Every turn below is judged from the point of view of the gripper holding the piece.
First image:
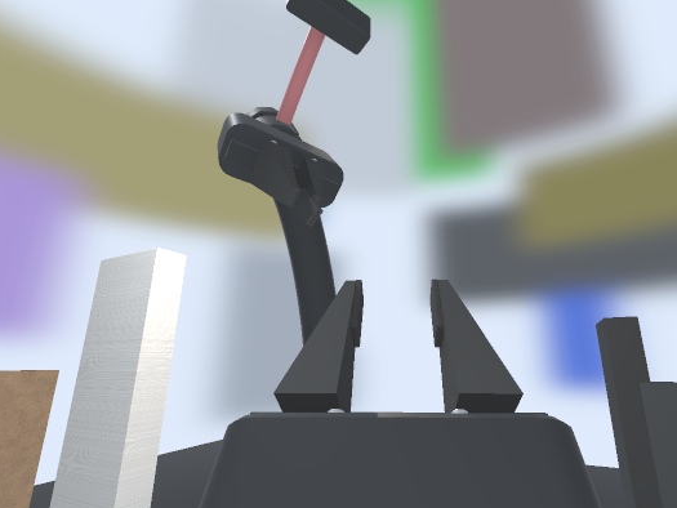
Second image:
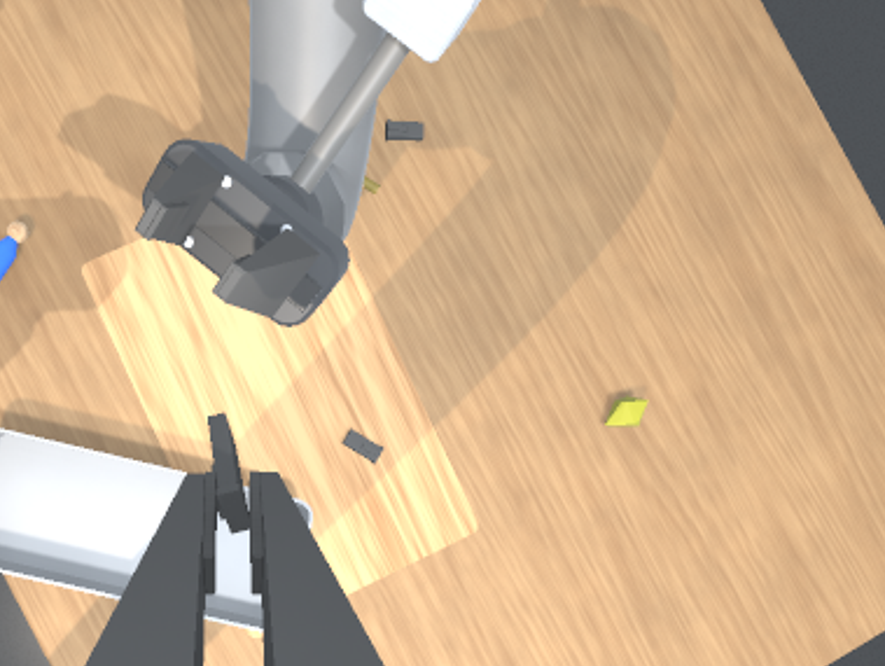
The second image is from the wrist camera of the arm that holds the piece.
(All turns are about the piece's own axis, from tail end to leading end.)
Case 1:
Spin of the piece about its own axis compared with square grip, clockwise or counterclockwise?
Counterclockwise
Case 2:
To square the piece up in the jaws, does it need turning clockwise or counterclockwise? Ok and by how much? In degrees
Clockwise, 13.1 degrees
